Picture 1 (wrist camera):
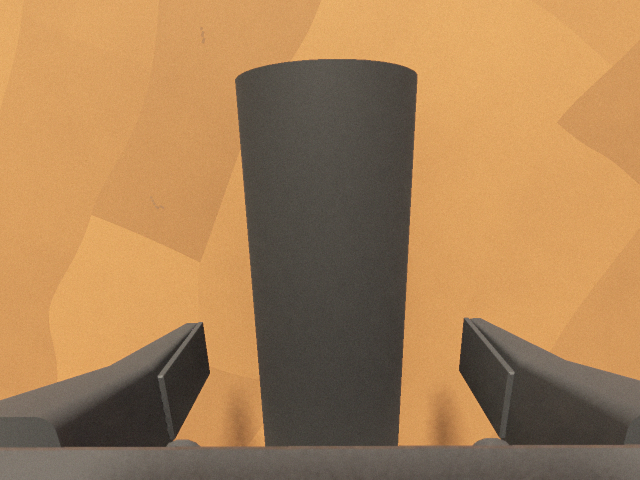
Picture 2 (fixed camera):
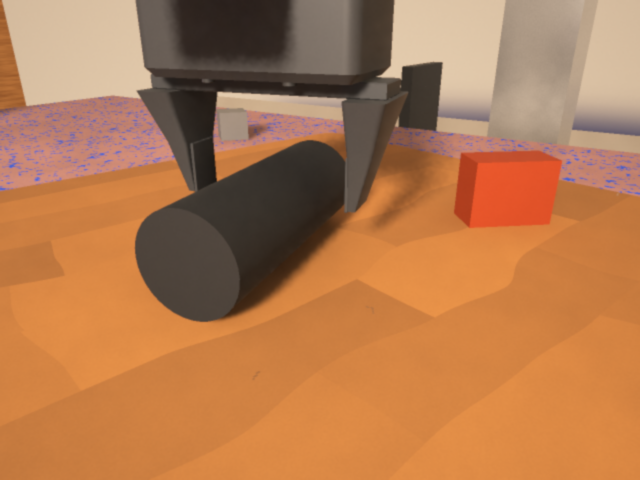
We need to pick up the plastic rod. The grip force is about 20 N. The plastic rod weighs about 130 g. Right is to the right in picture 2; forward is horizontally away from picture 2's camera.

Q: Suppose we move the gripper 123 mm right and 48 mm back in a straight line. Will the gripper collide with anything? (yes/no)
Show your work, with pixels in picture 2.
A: Path of the gripper's tip: [275, 196] to [612, 240]
Height above the table: 24 mm to 24 mm
After 16 mm, a finger hits the plastic rod at [228, 196].
Answer: yes
